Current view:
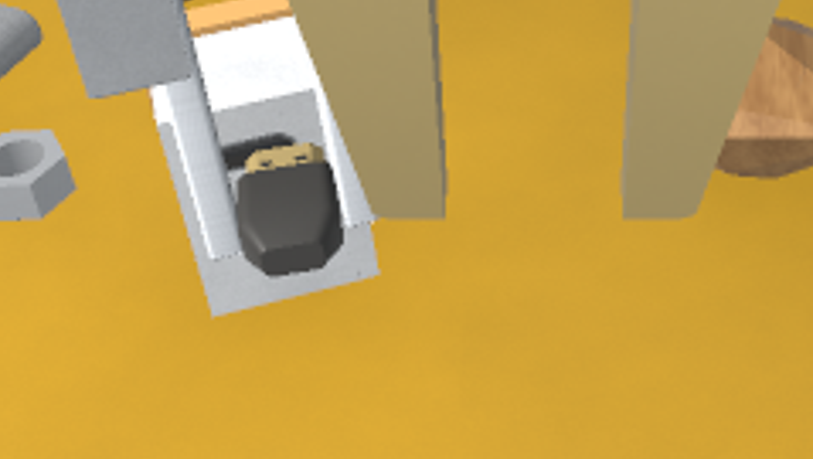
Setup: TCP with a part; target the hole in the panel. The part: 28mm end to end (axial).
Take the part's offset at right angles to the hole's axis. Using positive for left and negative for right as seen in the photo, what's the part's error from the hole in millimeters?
-5 mm
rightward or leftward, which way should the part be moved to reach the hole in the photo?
leftward
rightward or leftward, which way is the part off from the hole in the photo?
rightward
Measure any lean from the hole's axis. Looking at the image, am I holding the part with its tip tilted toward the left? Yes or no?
No
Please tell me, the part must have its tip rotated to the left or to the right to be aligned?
To the left.
